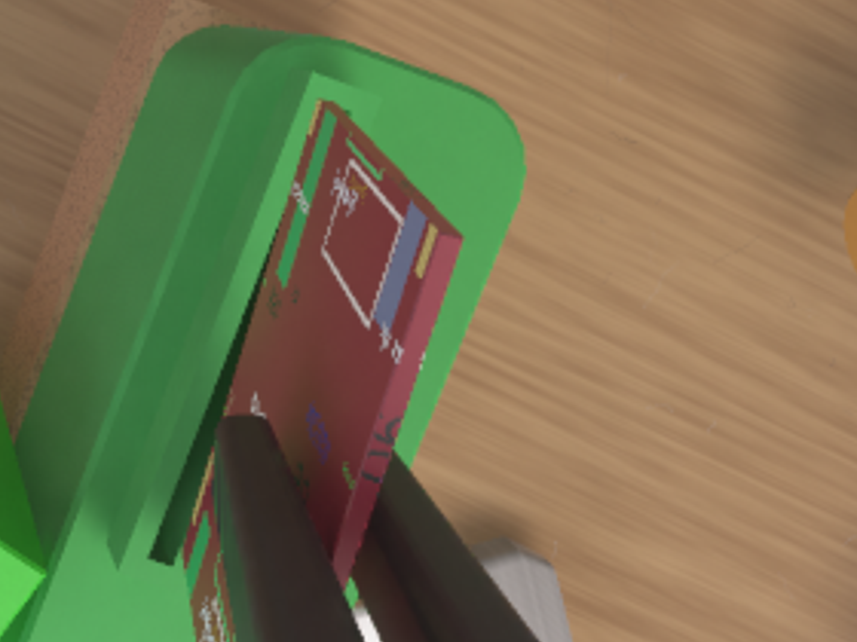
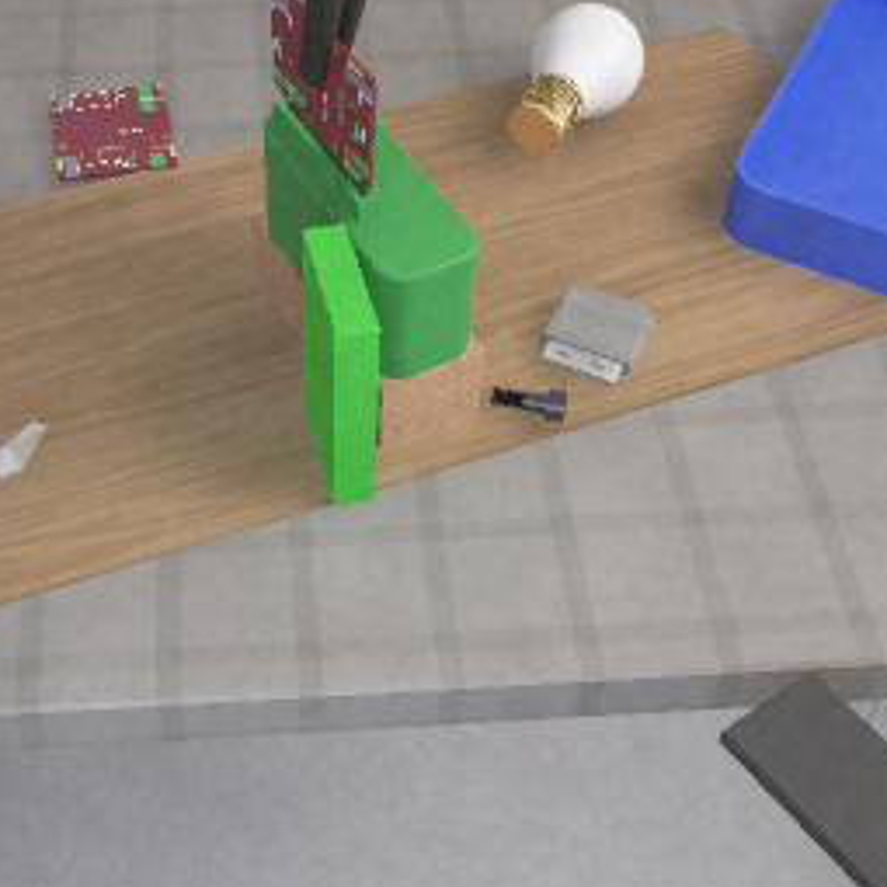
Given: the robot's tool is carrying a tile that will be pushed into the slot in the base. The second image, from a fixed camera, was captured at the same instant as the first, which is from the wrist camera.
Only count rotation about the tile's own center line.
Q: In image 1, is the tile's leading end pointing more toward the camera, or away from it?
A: Away
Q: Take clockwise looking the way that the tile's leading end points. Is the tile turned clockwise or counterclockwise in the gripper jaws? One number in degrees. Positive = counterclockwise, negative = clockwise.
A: -13
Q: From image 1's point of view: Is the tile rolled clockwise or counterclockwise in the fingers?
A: Clockwise
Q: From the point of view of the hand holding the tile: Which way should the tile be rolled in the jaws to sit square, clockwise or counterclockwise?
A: Counterclockwise
